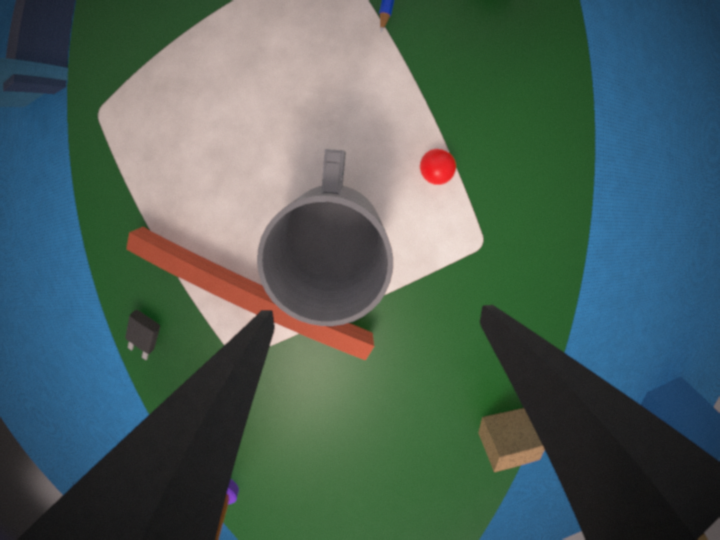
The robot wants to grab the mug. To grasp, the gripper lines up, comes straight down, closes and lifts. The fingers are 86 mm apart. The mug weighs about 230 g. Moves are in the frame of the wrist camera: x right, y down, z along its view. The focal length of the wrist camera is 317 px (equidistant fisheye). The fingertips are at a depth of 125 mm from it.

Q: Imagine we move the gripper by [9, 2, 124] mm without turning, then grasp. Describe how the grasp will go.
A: A finger hits the mug on the way in.
